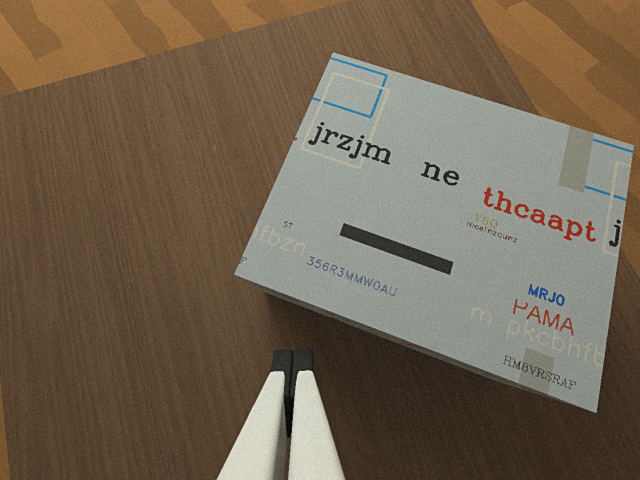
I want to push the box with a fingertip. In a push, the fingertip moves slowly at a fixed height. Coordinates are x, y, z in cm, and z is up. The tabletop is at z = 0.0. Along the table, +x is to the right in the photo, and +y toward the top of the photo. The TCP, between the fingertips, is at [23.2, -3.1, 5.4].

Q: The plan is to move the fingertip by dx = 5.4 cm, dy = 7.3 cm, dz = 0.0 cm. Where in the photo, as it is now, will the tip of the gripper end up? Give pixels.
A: [417, 197]

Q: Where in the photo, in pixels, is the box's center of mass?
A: [419, 230]

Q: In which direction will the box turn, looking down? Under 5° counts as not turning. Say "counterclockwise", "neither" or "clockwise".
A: clockwise
